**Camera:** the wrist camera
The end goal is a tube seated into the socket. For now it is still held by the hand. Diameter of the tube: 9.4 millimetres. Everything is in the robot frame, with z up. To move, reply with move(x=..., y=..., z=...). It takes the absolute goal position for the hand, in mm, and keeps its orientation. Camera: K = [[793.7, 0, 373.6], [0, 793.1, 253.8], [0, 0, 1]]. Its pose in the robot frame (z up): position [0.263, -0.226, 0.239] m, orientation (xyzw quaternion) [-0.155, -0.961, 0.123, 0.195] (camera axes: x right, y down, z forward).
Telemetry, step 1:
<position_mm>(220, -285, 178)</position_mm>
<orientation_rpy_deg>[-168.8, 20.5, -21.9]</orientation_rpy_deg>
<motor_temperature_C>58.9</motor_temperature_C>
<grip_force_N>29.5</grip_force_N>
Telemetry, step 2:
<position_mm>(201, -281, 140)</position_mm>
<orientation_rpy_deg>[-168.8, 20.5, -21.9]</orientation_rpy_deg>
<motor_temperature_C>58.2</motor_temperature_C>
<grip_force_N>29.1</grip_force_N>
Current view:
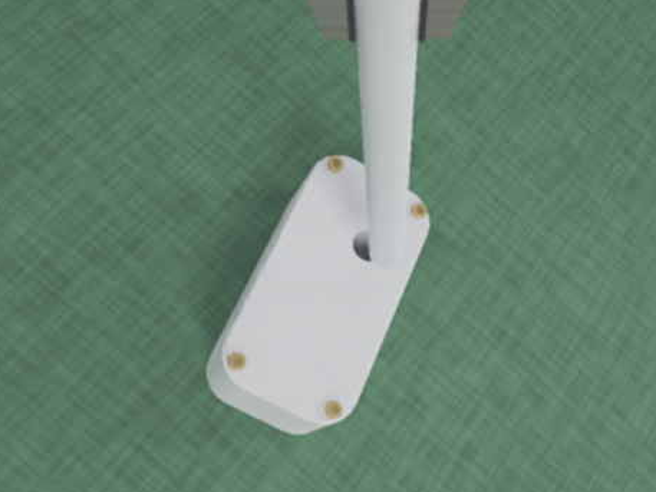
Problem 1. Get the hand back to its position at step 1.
move(x=220, y=-285, z=178)
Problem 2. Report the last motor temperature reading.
58.2 C
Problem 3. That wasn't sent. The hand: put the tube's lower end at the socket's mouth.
move(x=198, y=-288, z=124)
